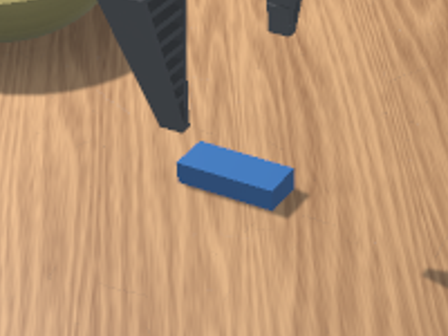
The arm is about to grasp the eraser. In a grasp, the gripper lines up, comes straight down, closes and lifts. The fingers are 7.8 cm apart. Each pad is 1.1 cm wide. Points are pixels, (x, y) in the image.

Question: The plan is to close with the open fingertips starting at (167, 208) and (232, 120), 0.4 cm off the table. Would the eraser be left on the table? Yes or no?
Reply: No
